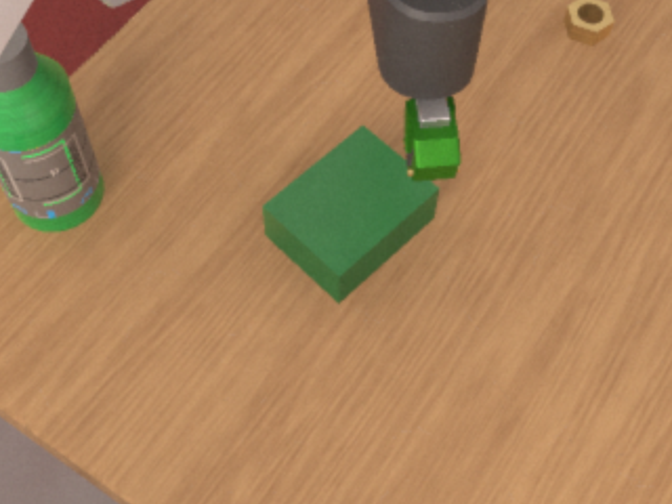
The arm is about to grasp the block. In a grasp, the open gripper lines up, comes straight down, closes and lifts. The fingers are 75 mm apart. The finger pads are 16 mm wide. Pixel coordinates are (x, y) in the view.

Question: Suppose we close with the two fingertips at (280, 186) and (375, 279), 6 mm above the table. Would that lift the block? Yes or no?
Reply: Yes
